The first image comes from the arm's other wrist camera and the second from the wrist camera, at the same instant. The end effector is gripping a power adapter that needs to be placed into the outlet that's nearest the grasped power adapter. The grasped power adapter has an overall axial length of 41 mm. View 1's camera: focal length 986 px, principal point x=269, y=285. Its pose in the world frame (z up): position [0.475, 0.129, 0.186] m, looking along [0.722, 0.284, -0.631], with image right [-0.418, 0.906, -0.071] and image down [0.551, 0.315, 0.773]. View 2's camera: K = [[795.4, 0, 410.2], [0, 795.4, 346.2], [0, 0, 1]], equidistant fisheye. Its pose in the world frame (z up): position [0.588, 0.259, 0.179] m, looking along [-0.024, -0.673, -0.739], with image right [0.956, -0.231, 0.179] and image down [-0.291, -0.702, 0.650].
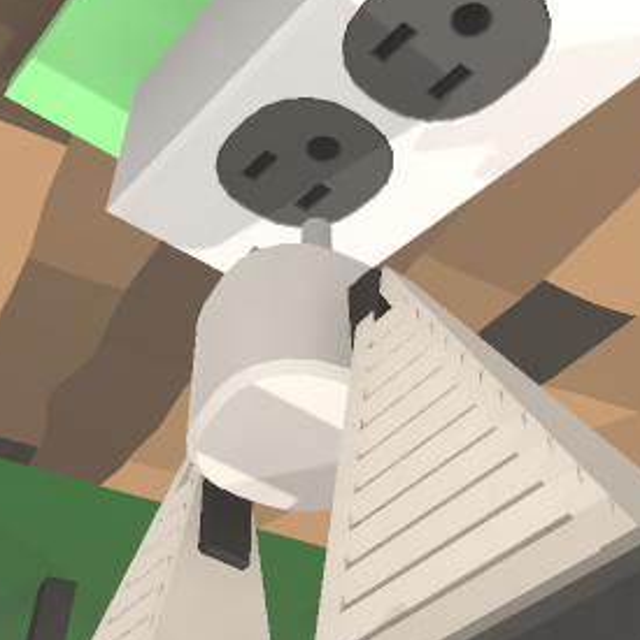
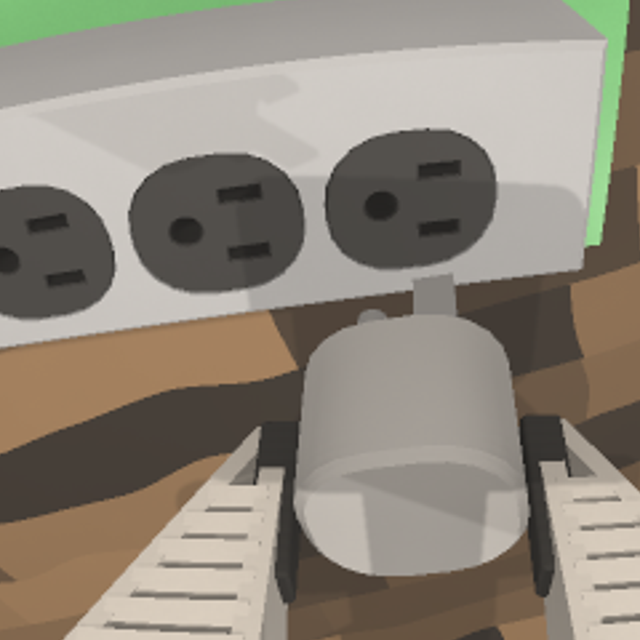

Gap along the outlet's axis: 27.1 mm
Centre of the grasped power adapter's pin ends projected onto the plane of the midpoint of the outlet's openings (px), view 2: x=382, y=224
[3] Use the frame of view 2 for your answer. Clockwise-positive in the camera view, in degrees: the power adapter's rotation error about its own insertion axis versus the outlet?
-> -9.2°
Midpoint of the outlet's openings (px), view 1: x=303, y=167
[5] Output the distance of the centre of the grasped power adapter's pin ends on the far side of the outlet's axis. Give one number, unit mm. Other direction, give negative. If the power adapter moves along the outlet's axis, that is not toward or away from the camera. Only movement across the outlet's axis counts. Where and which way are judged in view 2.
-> +2.6
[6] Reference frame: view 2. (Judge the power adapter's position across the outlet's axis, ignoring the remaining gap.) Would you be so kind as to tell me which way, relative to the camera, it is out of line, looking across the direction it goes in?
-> Away from the camera
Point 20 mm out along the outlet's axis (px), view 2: x=433, y=263
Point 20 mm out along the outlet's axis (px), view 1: x=297, y=247
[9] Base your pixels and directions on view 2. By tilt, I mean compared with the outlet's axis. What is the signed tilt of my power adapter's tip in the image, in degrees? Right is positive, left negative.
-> 9.6°
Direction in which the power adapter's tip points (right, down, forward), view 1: [0.01, -0.67, 0.75]
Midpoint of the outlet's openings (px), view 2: x=412, y=202
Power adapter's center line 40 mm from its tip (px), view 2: x=413, y=521
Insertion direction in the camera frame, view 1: [0.07, -0.77, 0.63]
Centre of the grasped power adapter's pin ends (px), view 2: x=408, y=312
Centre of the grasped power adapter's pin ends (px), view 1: x=298, y=252
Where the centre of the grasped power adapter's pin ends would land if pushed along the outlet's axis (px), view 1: x=306, y=139
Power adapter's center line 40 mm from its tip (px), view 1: x=301, y=444
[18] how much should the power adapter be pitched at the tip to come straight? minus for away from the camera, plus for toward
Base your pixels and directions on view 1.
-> +9.1°
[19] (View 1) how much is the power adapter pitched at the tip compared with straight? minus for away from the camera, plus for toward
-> -9.1°
